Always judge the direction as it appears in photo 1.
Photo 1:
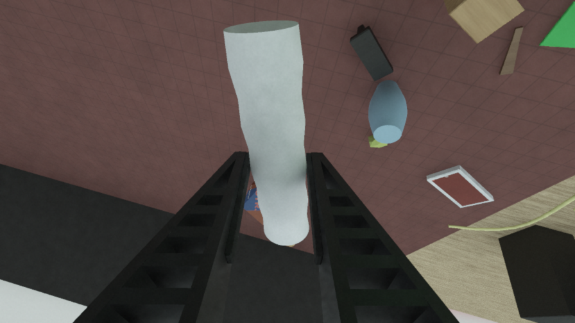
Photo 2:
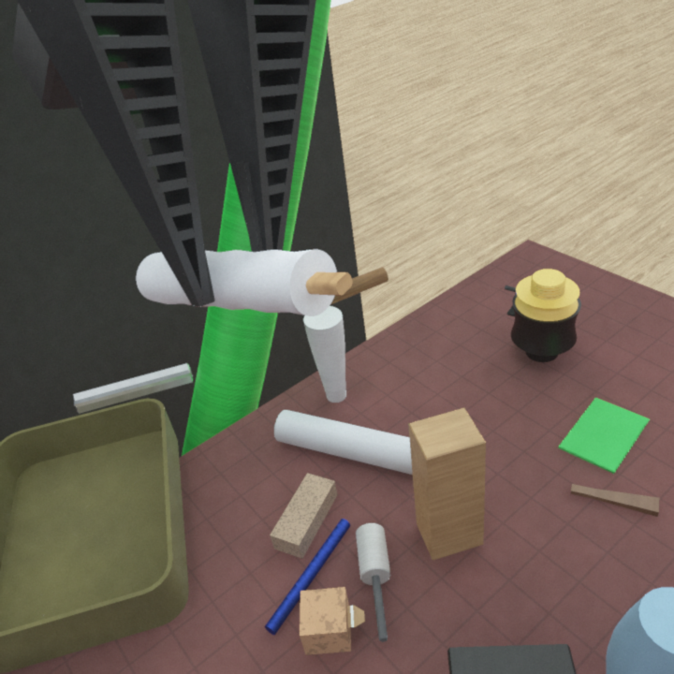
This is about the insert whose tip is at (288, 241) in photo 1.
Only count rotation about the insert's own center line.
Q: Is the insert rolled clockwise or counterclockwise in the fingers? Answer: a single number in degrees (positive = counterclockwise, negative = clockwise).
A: -17
